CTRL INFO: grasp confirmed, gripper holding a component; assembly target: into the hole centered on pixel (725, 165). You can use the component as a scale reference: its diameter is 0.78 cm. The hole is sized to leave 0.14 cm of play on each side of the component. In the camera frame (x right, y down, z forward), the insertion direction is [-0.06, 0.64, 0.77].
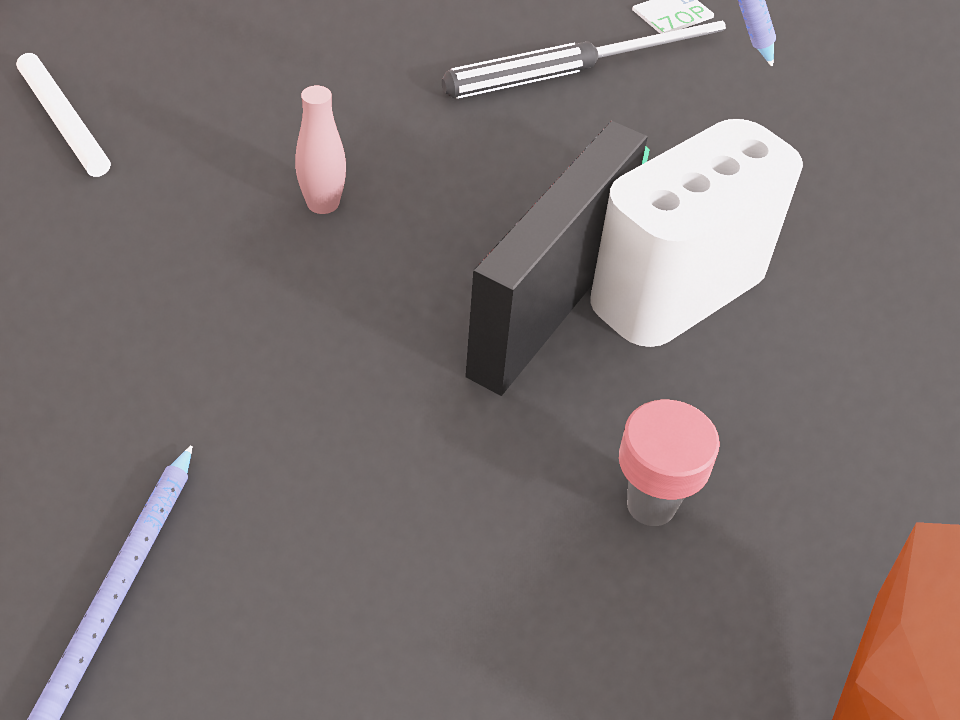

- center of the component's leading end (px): (771, 65)
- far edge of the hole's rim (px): (727, 156)
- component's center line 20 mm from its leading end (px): (757, 19)
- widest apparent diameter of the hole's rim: 30 px
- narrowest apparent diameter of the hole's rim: 19 px
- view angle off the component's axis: 49°
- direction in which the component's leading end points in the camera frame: [0.41, 0.54, 0.73]

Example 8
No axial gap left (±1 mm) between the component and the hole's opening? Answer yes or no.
no
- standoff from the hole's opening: 42.7 mm
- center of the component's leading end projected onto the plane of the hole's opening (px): (743, 163)

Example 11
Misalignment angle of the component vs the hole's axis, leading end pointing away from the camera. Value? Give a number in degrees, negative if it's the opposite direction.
12

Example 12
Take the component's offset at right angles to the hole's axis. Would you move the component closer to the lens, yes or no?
Yes

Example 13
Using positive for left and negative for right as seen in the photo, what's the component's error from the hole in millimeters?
-5.9 mm

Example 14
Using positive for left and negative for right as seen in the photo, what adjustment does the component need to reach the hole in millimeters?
+5.9 mm

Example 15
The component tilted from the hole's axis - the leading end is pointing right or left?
right

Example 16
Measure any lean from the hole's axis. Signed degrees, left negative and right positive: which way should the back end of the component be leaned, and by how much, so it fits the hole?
+25°
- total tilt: 28°
